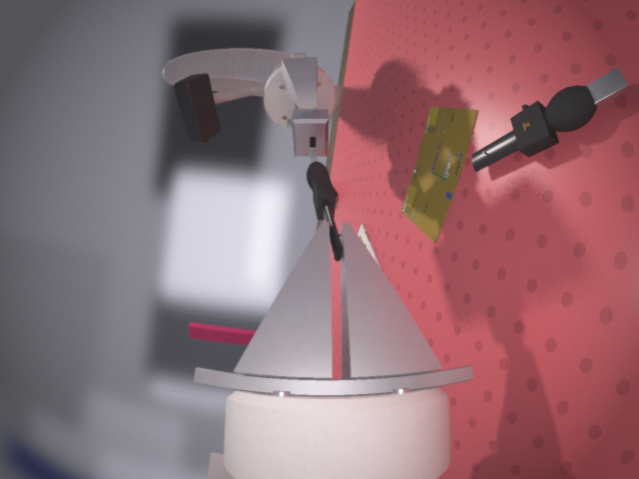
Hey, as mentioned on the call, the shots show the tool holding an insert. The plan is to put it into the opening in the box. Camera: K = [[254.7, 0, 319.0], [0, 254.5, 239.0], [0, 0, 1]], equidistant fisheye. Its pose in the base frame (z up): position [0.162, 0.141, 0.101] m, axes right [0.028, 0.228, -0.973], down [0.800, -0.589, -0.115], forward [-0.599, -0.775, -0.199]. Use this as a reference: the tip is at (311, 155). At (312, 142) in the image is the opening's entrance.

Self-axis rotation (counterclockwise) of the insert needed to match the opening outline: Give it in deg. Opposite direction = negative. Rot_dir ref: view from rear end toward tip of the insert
0
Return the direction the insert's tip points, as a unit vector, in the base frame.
[-0.99, -0.13, 0.10]
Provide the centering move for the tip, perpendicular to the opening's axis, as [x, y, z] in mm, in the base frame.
[0.0, 0.2, 0.0]
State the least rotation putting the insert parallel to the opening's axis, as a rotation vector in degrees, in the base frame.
[0, -7, -10]
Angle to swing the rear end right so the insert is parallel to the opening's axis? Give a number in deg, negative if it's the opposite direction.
-9
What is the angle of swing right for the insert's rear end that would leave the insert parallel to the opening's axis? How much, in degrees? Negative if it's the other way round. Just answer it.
-9
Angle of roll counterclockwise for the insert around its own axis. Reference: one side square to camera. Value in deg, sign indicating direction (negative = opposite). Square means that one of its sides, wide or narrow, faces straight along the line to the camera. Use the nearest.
-12
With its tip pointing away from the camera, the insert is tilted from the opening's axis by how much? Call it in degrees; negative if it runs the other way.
9
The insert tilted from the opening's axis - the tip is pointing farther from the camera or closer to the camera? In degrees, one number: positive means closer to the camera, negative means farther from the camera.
-9
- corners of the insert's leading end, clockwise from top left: (309, 150), (314, 150), (314, 160), (309, 160)
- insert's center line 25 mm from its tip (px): (317, 174)
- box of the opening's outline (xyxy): [309, 137, 316, 147]
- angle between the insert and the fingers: 13°
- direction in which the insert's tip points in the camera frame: [-0.15, -0.72, 0.68]
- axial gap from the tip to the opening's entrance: 16.3 mm
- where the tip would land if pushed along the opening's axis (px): (312, 142)
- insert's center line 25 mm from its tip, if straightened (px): (310, 179)
